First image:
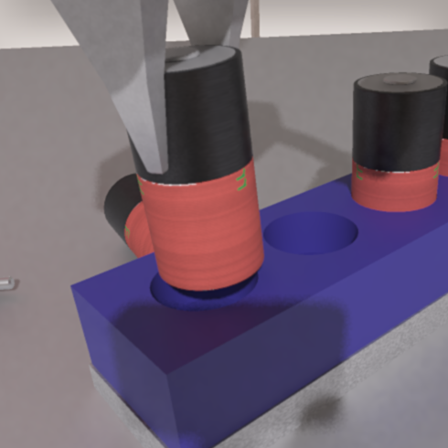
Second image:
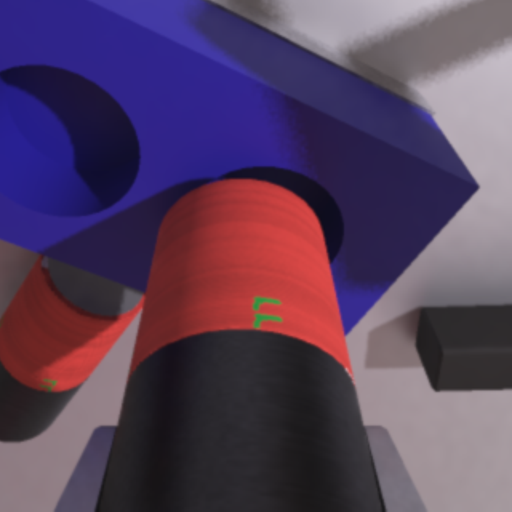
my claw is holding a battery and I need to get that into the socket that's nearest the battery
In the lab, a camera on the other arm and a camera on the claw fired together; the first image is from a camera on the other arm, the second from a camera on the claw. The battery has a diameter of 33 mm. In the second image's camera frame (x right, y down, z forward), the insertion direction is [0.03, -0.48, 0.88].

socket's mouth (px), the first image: (204, 280)
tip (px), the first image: (211, 261)
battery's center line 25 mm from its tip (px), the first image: (199, 187)
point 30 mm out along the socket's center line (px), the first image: (192, 189)
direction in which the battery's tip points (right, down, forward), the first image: [0.09, 0.85, 0.52]
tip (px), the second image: (240, 245)
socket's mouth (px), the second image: (262, 234)
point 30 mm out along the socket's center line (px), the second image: (264, 361)
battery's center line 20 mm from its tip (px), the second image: (240, 329)
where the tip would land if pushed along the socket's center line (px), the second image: (241, 231)
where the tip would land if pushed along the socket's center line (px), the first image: (213, 273)
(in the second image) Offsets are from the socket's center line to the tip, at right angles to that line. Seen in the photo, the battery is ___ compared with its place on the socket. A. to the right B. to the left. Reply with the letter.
B
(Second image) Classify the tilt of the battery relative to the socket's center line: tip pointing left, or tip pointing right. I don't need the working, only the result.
left
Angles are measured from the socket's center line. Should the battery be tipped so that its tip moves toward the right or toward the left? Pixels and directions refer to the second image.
Its tip should move toward the right.
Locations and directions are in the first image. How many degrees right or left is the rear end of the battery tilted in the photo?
2° left.
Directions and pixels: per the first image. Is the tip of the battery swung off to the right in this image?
Yes.
